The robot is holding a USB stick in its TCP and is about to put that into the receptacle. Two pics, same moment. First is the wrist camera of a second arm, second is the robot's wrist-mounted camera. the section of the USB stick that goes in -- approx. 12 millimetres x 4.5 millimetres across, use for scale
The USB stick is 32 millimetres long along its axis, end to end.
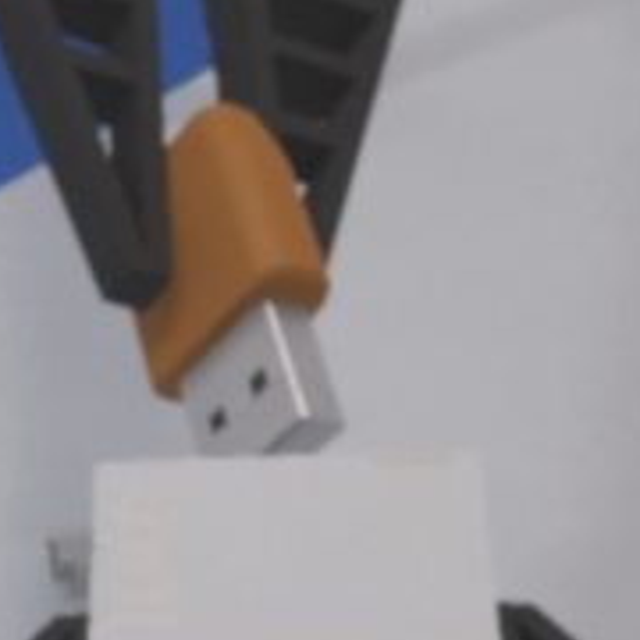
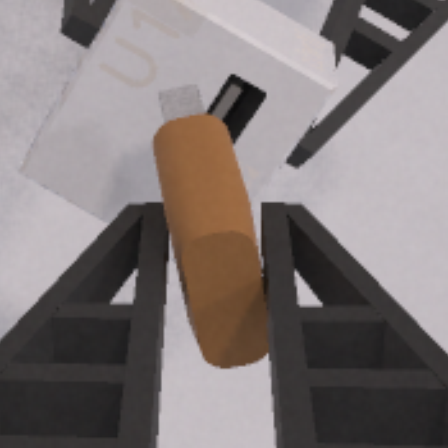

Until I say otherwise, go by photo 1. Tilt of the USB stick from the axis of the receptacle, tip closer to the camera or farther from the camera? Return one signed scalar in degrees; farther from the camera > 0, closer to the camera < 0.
0
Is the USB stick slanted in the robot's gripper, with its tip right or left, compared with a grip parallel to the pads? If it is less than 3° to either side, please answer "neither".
Right
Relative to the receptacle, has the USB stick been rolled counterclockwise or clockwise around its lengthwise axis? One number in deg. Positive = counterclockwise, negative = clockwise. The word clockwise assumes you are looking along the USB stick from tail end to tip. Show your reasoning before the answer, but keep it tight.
Across its tip, its midline runs from (231, 507) to (327, 422)
Matched to the receptacle, that would run from (279, 505) to (276, 423)
So it's rolled about 41° counterclockwise
=> 41
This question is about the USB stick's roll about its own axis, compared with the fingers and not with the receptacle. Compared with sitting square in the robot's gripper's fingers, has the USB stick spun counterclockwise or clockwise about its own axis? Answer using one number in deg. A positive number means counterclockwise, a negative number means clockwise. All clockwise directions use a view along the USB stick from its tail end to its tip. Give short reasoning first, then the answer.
Across its tip, its midline runs from (231, 507) to (327, 422)
Square in the fingers, that would run from (240, 508) to (317, 420)
So it's rolled about 9° counterclockwise
=> 9
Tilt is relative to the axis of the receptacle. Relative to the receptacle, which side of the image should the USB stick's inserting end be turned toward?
Left
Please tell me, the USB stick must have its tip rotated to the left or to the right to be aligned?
To the left.
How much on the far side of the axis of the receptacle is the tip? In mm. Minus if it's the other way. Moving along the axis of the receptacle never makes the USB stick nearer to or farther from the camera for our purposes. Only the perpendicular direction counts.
0.5
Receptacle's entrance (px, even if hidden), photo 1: (227, 531)
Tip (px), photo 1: (277, 466)
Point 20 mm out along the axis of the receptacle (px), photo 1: (224, 318)
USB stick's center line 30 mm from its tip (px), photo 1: (190, 181)
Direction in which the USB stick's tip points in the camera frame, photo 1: [0.20, 0.83, -0.52]
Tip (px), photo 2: (186, 132)
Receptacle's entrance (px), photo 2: (221, 125)
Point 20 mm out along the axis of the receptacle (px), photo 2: (211, 199)
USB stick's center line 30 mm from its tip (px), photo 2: (225, 291)
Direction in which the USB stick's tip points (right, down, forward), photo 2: [-0.03, -0.48, 0.88]
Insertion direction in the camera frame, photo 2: [0.17, -0.38, 0.91]
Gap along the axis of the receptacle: 6.0 mm
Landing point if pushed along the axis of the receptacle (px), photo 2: (190, 112)
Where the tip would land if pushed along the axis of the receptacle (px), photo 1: (280, 534)
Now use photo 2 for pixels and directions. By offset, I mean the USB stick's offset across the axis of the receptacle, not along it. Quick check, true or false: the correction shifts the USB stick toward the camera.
False
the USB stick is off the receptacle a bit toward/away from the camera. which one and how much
toward, 0.9 mm
